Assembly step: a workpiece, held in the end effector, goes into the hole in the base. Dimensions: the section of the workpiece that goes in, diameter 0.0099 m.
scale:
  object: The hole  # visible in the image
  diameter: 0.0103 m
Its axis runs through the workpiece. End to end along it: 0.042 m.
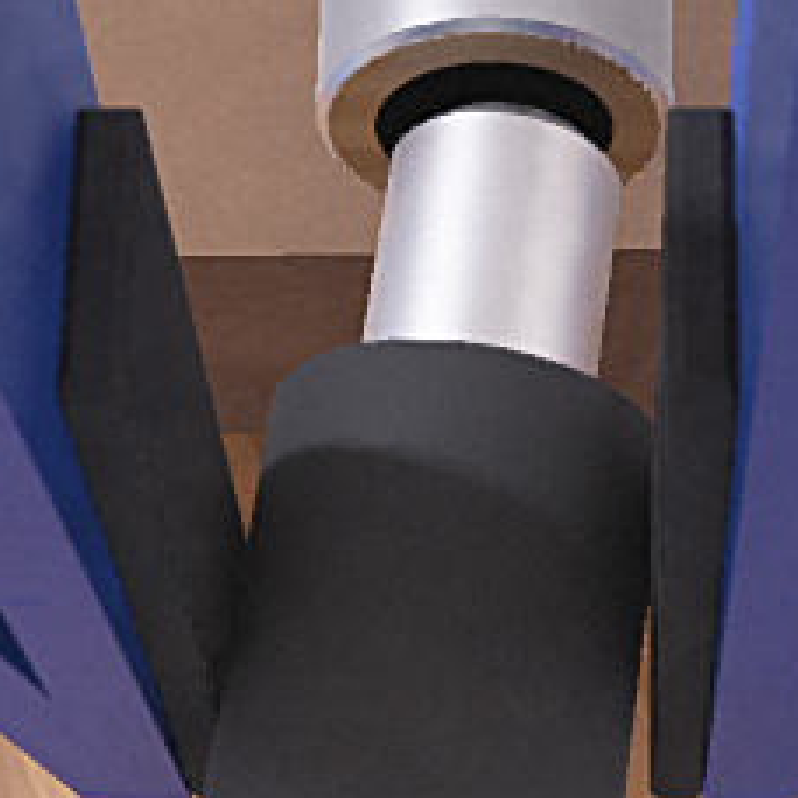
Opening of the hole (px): (495,128)
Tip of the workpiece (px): (511,147)
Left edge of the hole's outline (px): (375,126)
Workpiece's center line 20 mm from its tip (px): (449,568)
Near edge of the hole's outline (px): (495,60)
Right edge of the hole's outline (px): (614,131)
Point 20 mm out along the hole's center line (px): (489,552)
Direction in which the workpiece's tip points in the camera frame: [0.12, -0.93, 0.35]
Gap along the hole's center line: 0.6 mm
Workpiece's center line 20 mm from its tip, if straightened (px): (506,571)
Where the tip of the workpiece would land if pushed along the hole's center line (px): (511,136)
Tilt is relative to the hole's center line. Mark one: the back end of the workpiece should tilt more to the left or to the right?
right
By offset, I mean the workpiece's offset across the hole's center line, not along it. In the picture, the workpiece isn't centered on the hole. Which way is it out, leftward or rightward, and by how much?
Rightward, 0.7 mm
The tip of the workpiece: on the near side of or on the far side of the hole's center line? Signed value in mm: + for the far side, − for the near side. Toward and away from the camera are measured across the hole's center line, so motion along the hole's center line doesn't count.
0.6
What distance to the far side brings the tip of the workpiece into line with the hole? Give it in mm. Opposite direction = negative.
-0.6
